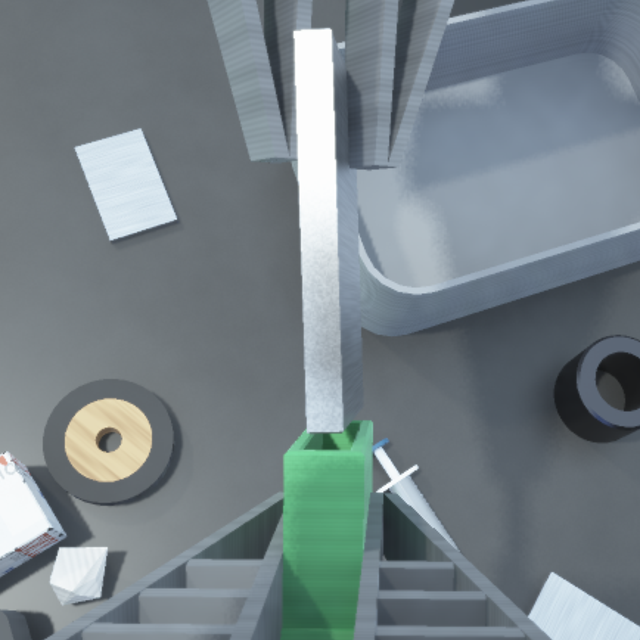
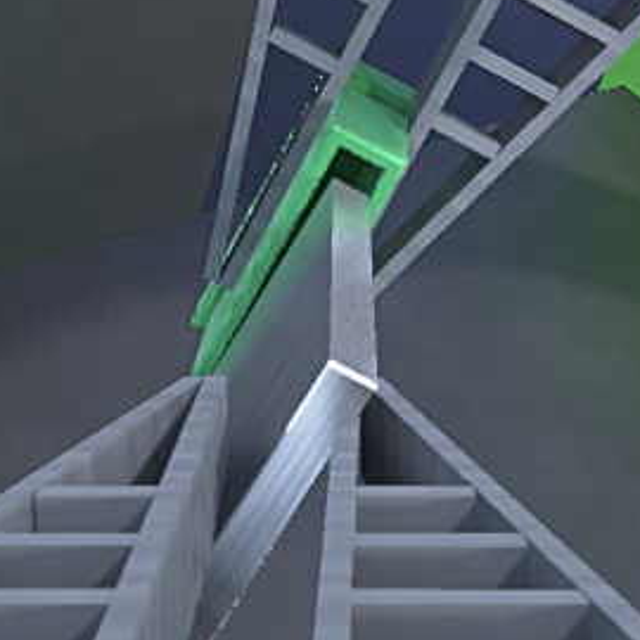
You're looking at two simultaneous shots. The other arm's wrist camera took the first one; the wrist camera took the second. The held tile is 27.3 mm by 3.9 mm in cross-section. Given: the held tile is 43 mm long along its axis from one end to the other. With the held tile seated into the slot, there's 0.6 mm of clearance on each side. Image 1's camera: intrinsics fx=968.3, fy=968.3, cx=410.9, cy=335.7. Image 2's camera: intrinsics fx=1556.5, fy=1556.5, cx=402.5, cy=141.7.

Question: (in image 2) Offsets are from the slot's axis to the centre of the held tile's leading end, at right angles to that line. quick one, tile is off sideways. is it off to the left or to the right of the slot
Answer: to the left

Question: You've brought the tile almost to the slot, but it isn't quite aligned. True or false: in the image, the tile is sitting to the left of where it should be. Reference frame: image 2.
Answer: True

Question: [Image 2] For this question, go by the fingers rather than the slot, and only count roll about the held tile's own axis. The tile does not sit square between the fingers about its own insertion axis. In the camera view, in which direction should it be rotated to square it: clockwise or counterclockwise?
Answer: Counterclockwise

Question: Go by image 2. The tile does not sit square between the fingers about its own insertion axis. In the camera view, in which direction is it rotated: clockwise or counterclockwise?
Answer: Clockwise

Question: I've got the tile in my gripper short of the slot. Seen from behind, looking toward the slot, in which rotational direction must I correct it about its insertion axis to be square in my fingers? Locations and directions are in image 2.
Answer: Counter-clockwise

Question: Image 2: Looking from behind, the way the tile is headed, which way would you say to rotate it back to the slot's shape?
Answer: Counterclockwise.

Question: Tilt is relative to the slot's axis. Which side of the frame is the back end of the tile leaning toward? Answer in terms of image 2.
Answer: Right

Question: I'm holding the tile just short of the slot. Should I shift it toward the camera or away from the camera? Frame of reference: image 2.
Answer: I should shift it toward the camera.

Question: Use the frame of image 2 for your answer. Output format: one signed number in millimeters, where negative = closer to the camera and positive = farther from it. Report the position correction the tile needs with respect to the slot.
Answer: -1.9
